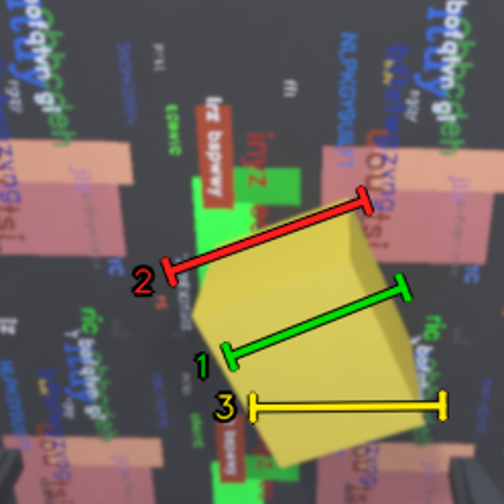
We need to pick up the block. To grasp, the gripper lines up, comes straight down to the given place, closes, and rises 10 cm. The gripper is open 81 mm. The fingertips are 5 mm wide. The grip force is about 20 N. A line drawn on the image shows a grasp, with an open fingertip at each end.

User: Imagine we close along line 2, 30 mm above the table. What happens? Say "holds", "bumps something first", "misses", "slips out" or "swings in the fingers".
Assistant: misses
